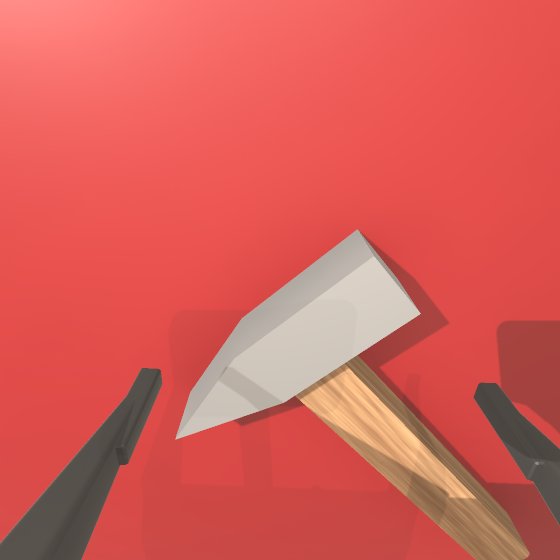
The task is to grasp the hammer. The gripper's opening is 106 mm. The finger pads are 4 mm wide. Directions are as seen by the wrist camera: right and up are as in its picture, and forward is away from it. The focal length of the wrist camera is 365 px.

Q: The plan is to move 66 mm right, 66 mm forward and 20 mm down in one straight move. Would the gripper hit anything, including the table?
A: Yes.
